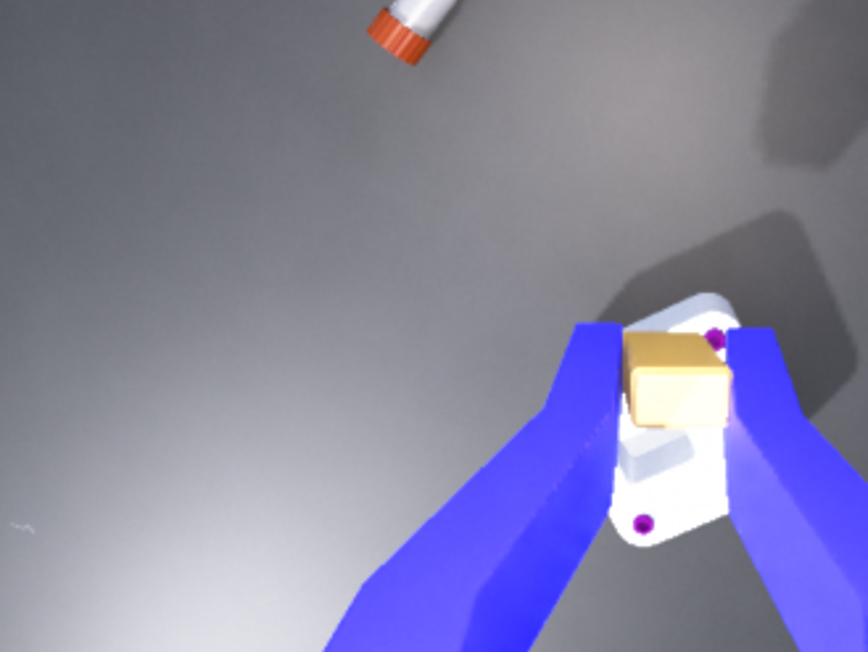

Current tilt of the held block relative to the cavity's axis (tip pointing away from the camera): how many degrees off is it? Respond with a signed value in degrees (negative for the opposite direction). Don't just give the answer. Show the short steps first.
Tip at (660, 355)
30 mm back along its center line: (680, 395)
If it were straight, that would be at (663, 411)
The difference has a component of 15.2 px nearer to the camera
At about 6.22 px/mm, that's 15.2 / 6.22 = 2.4 mm
Its rear end leans asin(2.4 / 30) = 5° that way, so its tip points further from the camera
=> 5

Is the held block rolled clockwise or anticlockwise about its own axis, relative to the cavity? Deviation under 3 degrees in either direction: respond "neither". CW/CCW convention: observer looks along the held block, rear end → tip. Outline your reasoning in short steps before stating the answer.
Across its tip, its midline runs from (623, 355) to (696, 355)
Matched to the cavity, that would run from (627, 371) to (693, 339)
So it's rolled about 27° clockwise
=> clockwise

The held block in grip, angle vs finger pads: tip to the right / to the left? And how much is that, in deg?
left, 6 degrees

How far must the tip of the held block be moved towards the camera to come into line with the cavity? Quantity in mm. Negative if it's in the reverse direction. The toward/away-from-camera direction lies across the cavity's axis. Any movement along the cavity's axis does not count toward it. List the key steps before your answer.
Tip at (660, 355), cavity at (654, 452)
Gap along the axis ≈ 16.7 mm
Pushed straight in, it lands at (659, 331)
Its miss has a component of 120.8 px nearer to the camera
Scale that way ≈ 4.67 px/mm
Offset = 120.8 / 4.67 = 25.9 mm
=> -25.9
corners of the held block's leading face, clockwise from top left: (624, 334), (697, 335), (696, 375), (623, 375)
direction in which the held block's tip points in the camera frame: [-0.10, -0.12, 0.99]
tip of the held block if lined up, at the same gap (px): (655, 485)
